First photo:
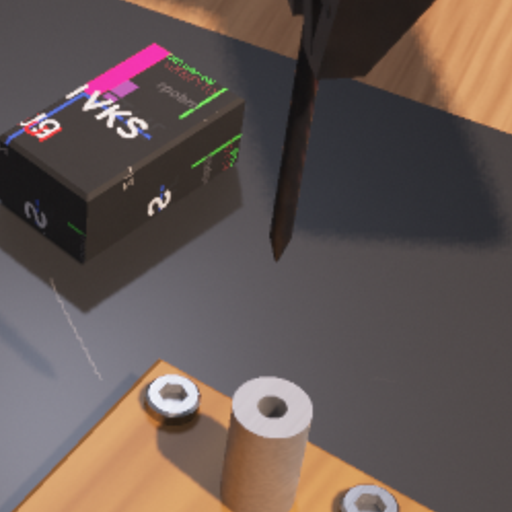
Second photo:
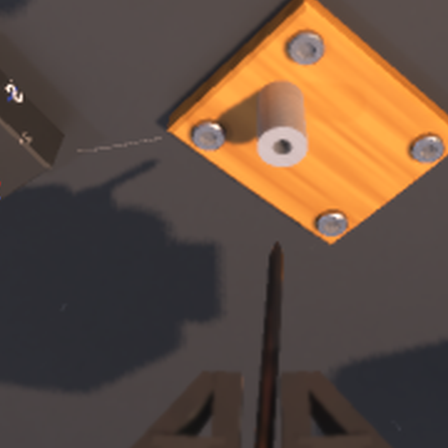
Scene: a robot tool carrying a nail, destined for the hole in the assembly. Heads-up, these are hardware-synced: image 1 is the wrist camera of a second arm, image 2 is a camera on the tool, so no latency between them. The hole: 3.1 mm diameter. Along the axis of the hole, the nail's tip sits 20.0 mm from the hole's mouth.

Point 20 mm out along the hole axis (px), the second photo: (286, 232)
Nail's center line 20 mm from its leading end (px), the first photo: (305, 85)
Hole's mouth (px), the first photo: (272, 407)
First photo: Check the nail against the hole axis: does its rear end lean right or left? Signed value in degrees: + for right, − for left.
0
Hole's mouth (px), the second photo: (282, 147)
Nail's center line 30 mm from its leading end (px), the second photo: (265, 422)
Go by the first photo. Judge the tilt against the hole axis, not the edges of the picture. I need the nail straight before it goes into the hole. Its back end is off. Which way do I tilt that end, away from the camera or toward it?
Toward the camera.
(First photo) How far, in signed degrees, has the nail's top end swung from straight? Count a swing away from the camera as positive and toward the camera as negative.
+4°
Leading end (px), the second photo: (277, 241)
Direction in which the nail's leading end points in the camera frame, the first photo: [0.00, 0.74, 0.68]
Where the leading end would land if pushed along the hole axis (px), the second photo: (275, 155)
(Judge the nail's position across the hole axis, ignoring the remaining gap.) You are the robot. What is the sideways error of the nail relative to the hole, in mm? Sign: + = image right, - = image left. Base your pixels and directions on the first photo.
-2 mm
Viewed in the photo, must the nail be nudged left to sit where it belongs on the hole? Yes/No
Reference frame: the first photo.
No
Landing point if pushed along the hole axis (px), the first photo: (253, 399)
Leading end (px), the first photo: (276, 261)
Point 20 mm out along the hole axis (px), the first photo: (297, 268)
